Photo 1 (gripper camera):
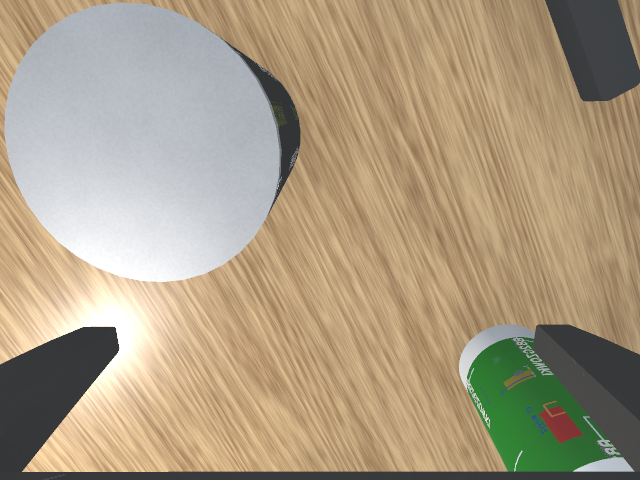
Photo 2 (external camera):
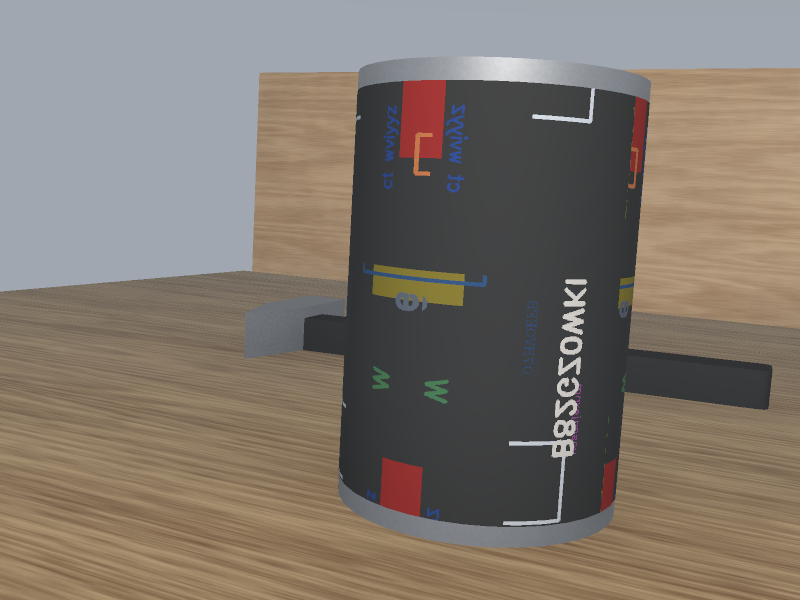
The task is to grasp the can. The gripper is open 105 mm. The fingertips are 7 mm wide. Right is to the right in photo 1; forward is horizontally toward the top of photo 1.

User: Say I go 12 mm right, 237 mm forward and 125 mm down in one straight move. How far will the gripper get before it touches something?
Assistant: About 46 mm
